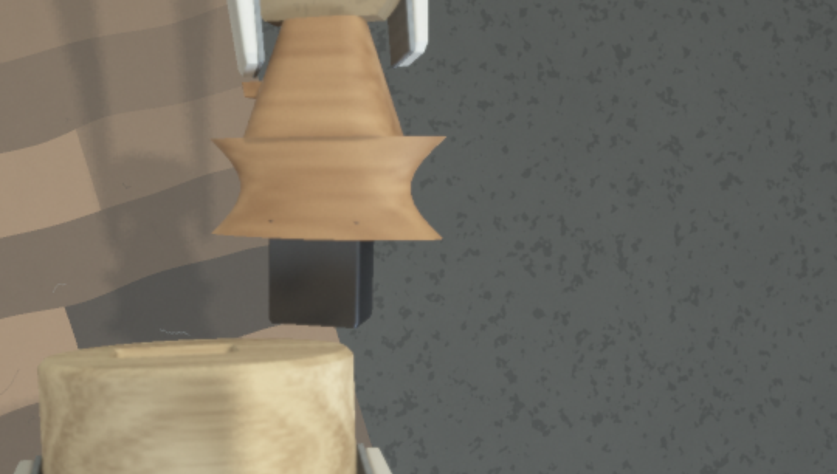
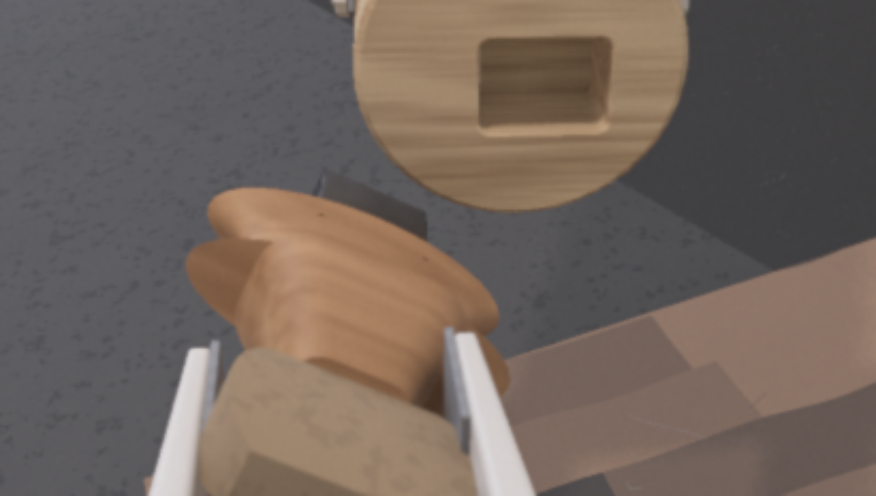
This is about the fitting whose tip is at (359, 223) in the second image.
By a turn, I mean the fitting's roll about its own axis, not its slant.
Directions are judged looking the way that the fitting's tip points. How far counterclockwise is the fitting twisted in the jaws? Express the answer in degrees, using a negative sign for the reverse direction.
-26
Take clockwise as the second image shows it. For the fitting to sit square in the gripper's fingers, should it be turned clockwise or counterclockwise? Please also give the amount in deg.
counterclockwise, 26°
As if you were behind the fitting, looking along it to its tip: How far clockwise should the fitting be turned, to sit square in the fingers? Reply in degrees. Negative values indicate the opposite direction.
-26
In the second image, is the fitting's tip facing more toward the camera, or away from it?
away
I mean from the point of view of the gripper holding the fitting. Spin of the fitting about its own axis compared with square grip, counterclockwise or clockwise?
clockwise
